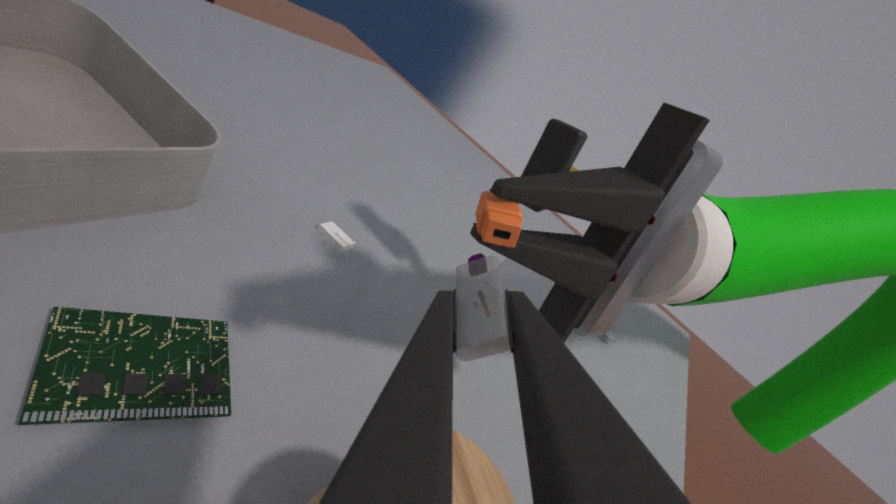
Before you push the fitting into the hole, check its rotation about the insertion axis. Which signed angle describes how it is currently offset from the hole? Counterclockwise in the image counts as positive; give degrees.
+33°
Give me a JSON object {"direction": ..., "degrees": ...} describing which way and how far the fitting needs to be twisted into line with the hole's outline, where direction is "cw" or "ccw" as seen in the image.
{"direction": "cw", "degrees": 33}
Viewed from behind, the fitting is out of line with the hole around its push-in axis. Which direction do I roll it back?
Clockwise
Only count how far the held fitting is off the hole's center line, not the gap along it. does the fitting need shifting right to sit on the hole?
yes
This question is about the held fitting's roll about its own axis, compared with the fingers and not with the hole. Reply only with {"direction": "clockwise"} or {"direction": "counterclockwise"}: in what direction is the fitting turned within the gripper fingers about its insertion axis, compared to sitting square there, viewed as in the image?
{"direction": "counterclockwise"}
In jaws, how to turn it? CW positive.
+20°
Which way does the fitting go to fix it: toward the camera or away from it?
Toward the camera, 2 mm.
